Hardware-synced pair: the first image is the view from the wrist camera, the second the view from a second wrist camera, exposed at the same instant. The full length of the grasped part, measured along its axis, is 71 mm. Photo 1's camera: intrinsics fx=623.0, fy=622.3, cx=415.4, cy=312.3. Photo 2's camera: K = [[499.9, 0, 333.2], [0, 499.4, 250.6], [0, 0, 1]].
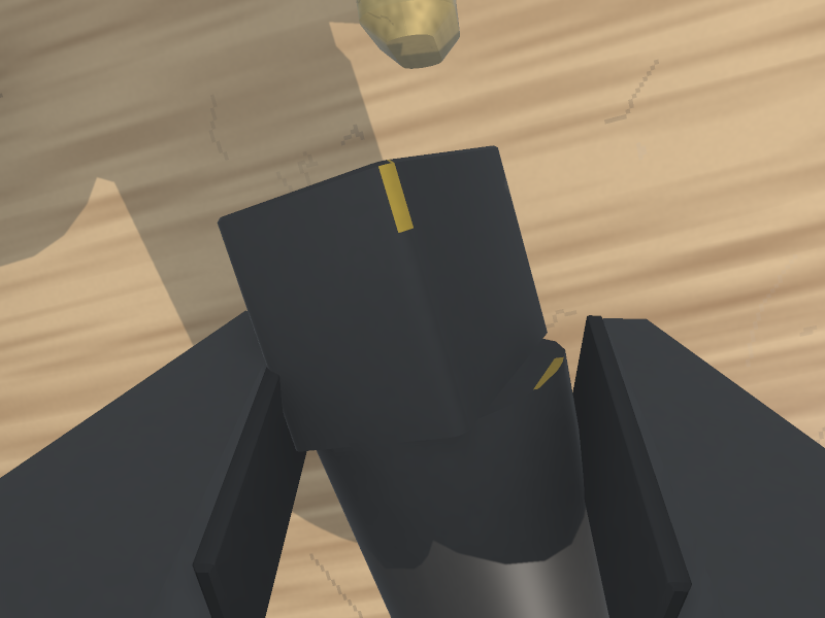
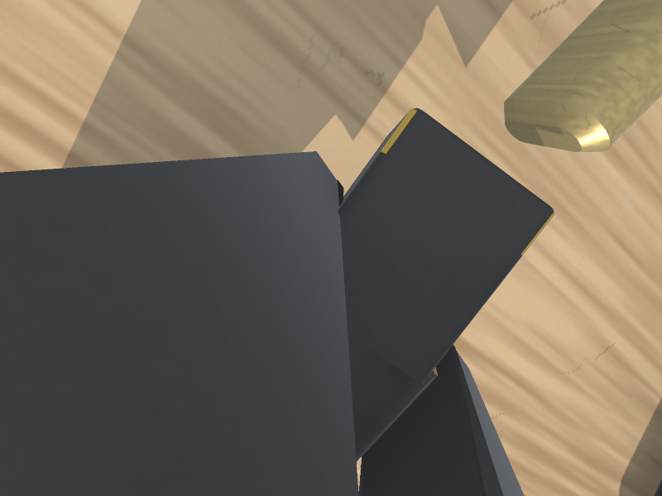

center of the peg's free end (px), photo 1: x=416, y=53
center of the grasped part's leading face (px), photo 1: x=373, y=177
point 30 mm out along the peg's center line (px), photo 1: x=461, y=405
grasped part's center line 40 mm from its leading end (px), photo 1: x=499, y=592
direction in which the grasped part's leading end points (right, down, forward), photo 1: [-0.29, -0.94, -0.16]
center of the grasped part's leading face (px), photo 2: x=456, y=165
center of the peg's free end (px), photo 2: x=539, y=135
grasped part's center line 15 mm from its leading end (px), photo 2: x=371, y=278
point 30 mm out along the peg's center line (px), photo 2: x=348, y=329
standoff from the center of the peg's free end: 9.2 mm
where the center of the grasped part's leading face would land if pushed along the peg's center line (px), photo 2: x=518, y=102
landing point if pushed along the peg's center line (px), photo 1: x=356, y=62
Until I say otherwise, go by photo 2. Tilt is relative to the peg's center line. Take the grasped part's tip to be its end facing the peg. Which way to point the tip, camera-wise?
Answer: Away from the camera.
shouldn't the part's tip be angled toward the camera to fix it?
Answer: no
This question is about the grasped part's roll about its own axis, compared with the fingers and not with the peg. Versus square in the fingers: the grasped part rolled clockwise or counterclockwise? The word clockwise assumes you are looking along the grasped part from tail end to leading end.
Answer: counterclockwise
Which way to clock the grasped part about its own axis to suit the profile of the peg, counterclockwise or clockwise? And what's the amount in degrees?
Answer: clockwise, 19 degrees
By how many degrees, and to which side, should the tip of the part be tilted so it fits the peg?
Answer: 8° to the right
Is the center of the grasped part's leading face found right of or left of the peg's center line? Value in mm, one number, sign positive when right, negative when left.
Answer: -4.2
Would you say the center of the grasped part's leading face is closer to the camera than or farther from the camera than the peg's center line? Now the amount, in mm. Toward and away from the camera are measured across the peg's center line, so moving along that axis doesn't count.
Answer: closer, 2.7 mm
